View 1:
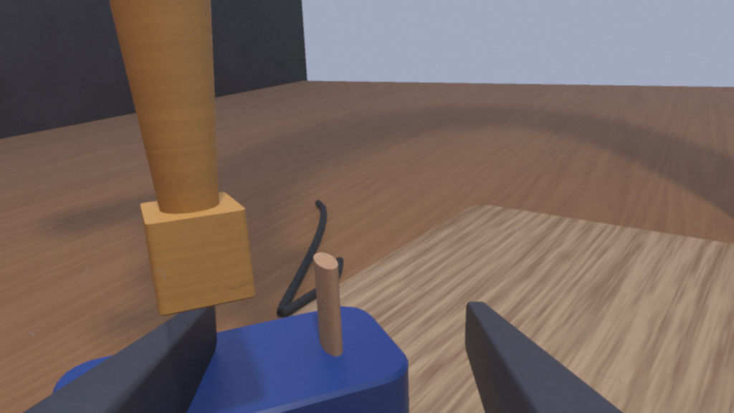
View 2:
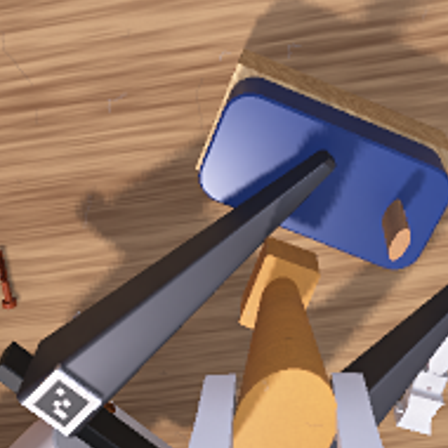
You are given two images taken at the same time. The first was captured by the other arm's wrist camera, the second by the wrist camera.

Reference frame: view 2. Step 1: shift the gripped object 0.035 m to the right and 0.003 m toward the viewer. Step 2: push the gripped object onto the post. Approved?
Not yet. Tilt the gripped object's rear end 3° to the left and 6° away from the viewer, pivoting on its leading end. Then make that move, and push it straight on.
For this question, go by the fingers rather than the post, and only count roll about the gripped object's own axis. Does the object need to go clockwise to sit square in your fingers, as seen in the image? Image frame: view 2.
No
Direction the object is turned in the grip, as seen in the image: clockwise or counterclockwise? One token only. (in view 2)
clockwise
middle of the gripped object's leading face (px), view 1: (201, 288)
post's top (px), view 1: (325, 260)
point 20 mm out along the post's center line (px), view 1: (319, 175)
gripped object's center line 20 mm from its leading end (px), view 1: (185, 176)
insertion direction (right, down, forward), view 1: [0.04, 0.95, 0.30]
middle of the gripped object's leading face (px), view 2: (278, 277)
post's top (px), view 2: (399, 244)
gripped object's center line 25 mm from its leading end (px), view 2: (280, 315)
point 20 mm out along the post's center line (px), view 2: (408, 278)
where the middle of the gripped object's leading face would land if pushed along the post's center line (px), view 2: (279, 264)
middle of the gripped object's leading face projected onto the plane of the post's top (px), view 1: (206, 328)
